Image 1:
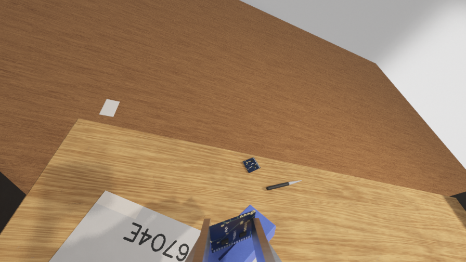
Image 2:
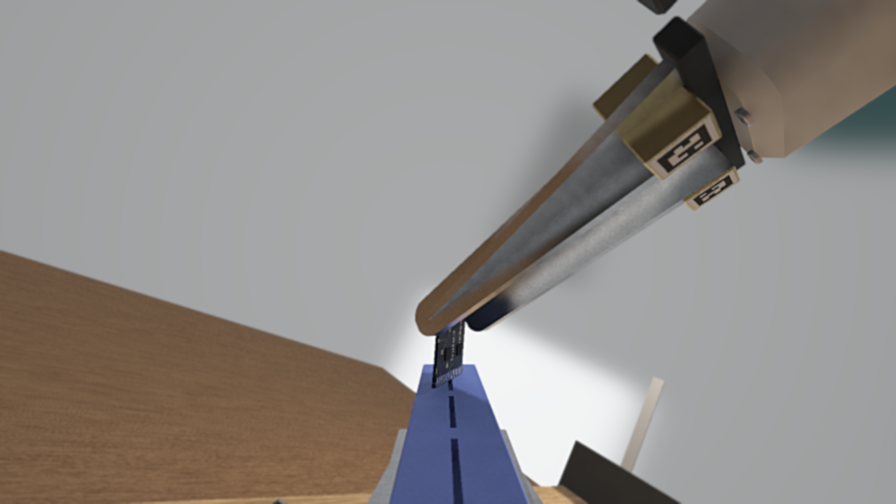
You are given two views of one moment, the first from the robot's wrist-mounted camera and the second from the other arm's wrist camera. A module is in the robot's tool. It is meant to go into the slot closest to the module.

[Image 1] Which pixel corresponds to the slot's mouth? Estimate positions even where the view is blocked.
(234, 243)

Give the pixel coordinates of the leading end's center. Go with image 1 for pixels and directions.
(231, 243)

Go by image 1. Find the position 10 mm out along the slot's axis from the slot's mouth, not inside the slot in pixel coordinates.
(234, 236)

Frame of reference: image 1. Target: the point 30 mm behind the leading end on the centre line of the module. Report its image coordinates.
(232, 225)

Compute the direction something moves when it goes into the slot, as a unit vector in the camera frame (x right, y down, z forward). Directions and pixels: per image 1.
[0.01, 0.82, 0.57]

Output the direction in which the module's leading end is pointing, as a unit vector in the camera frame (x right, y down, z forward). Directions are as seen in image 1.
[-0.03, 0.79, 0.62]

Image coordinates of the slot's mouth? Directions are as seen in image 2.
(450, 380)

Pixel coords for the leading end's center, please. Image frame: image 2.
(448, 380)

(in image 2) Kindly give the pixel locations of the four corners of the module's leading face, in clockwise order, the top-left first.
(431, 388), (459, 372), (462, 373), (434, 388)

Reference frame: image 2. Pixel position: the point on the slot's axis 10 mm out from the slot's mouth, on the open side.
(450, 357)

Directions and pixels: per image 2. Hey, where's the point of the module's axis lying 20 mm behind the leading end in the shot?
(451, 335)

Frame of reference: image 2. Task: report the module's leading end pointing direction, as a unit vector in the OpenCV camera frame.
[-0.07, 0.99, -0.08]

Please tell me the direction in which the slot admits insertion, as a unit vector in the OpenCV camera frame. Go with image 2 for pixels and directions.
[0.00, 1.00, -0.09]

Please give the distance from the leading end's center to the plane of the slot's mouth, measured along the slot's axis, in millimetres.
0.5 mm

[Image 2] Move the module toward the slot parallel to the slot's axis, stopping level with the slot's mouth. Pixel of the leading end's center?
(448, 381)

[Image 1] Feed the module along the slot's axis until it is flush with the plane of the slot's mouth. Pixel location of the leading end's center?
(231, 244)

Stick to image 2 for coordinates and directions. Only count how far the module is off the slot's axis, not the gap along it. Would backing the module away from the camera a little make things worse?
No

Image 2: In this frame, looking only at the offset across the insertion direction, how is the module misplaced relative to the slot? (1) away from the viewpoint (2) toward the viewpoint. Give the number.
2

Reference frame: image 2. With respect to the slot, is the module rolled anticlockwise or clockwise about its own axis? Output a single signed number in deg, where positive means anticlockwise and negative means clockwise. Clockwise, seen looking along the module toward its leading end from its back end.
-23.3

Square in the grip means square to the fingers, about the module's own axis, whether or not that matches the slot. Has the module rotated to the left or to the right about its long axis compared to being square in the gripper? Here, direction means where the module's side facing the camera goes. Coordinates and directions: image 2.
Right

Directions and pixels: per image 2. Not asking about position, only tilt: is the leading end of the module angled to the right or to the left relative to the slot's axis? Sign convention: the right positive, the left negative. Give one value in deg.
-4.0

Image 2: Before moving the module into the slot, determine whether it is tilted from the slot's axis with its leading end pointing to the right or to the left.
Left

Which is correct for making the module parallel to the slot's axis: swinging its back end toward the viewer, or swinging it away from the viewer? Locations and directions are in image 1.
Away

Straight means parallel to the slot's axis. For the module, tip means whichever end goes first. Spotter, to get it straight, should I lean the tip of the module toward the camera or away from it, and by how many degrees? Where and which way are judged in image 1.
Toward the camera, 3.2°
